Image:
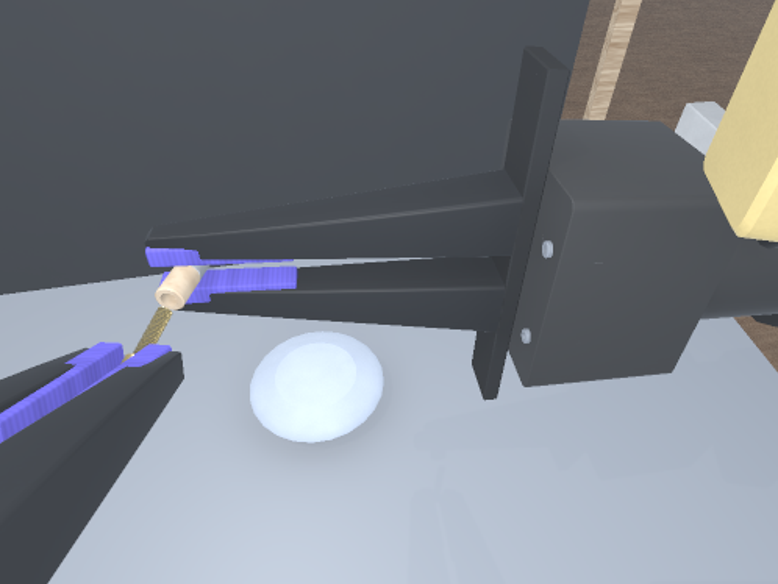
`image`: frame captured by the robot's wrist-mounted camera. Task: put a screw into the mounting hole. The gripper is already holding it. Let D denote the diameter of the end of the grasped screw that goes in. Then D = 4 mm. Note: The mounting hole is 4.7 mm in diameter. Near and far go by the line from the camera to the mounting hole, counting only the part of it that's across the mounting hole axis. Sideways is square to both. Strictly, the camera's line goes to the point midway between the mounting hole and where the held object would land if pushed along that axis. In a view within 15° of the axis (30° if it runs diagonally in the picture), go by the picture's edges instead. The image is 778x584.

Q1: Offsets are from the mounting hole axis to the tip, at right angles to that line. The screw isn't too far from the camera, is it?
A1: No, it isn't.
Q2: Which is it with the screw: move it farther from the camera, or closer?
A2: Move it farther from the camera, 2 mm.
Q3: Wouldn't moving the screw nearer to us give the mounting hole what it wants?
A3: No
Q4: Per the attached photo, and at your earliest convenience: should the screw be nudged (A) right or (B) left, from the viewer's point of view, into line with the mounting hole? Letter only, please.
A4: B
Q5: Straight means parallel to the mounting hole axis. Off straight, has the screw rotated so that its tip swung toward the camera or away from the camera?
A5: Toward the camera
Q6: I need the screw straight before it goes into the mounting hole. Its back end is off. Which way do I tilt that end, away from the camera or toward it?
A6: Toward the camera.
